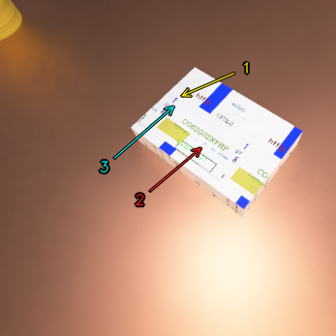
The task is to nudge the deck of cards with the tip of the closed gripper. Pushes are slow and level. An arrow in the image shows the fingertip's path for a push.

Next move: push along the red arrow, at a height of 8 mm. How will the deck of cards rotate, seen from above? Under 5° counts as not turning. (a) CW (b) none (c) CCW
b
